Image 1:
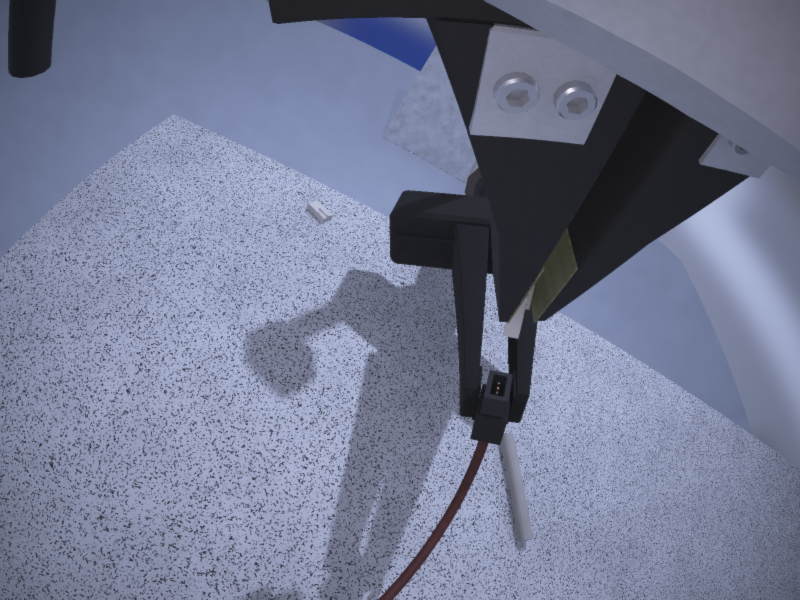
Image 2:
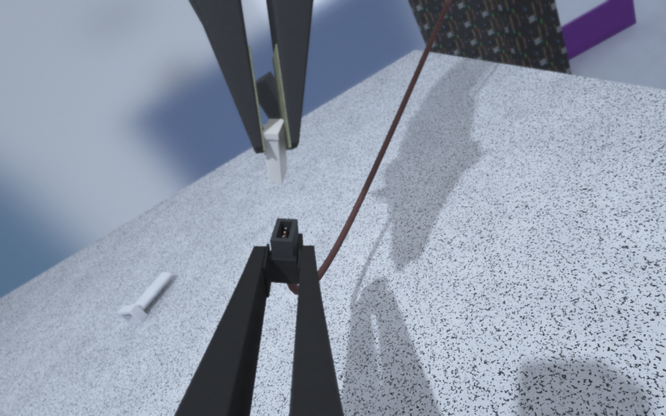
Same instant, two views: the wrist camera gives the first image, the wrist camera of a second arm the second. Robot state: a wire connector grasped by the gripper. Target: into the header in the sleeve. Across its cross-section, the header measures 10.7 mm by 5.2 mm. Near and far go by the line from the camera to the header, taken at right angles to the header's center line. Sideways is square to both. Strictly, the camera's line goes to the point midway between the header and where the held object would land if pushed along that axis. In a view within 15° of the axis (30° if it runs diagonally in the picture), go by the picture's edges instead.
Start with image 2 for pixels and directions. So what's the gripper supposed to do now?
It's lined up and straight, so push it straight in.

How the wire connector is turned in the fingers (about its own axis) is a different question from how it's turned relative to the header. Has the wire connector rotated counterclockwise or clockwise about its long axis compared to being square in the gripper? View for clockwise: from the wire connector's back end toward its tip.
Clockwise
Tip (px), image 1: (512, 328)
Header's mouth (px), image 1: (498, 385)
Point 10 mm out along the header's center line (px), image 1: (503, 365)
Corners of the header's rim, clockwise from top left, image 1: (493, 374), (507, 376), (504, 396), (489, 394)
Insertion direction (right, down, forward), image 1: [-0.01, 0.83, 0.56]
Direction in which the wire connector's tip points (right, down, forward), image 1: [-0.02, 0.83, 0.56]
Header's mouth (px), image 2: (284, 229)
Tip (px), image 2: (278, 175)
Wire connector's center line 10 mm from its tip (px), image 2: (276, 151)
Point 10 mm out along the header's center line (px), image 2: (282, 210)
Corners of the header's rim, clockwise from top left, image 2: (280, 221), (292, 221), (288, 238), (275, 237)
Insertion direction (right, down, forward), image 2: [0.00, 0.80, 0.60]
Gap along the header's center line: 26.3 mm
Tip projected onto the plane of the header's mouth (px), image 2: (284, 229)
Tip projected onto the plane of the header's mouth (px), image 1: (498, 385)
